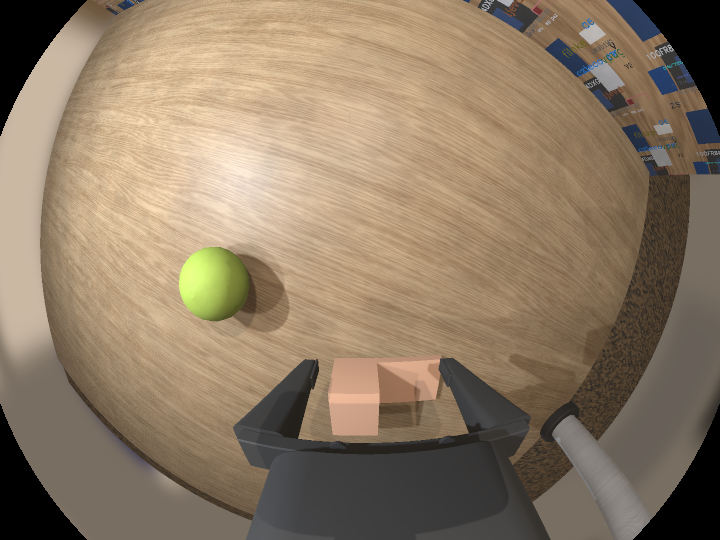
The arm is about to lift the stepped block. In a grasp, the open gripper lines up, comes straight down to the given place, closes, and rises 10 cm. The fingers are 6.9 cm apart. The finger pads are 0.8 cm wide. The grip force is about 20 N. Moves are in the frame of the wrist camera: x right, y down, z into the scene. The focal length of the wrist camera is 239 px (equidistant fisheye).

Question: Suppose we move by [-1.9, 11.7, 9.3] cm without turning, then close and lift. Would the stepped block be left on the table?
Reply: Yes

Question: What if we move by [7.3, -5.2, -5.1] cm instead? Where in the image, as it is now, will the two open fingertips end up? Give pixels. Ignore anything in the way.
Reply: [499, 274] and [601, 274]

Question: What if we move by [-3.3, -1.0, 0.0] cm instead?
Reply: [262, 345] and [383, 350]

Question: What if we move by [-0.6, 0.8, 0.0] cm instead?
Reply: [308, 377] and [427, 377]

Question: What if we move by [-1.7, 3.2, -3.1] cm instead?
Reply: [280, 439] and [418, 443]

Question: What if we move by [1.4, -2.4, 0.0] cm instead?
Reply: [342, 325] and [464, 323]

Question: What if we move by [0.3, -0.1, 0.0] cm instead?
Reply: [324, 364] and [444, 362]

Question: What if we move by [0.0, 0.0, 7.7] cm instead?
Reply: [333, 331] and [411, 331]

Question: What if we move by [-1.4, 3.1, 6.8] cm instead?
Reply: [316, 366] and [396, 367]
